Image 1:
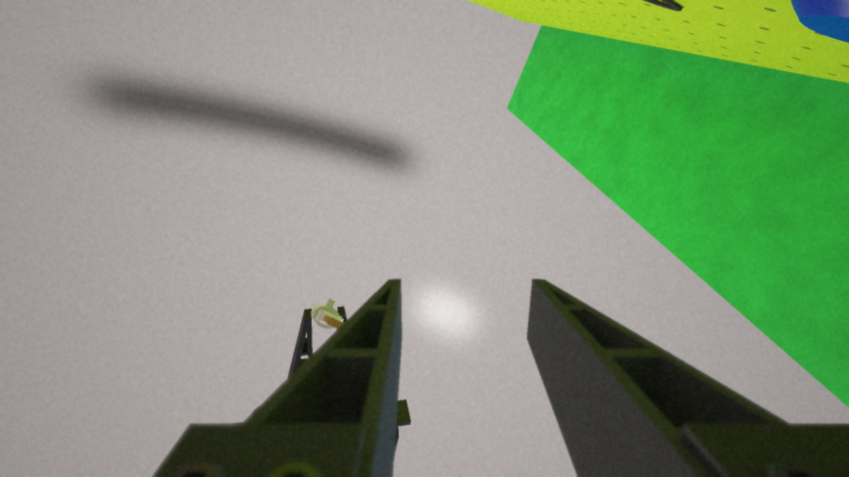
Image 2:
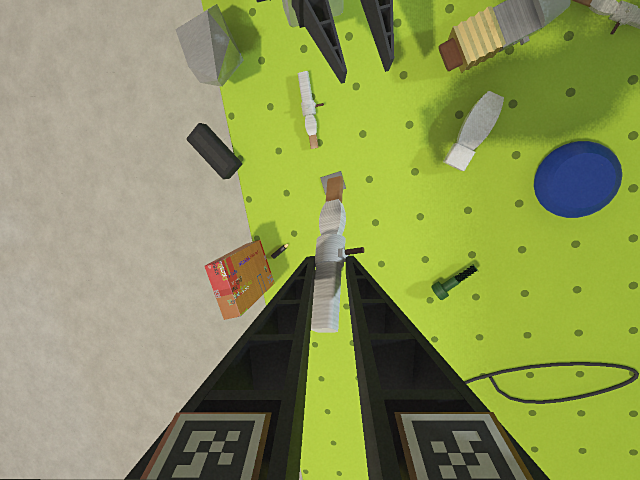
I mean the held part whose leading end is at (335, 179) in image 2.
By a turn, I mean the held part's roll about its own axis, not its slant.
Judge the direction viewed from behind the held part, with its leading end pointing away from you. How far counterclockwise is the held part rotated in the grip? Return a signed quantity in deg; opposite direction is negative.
27
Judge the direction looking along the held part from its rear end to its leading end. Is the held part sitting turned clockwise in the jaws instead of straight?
no
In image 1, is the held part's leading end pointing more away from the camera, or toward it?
toward
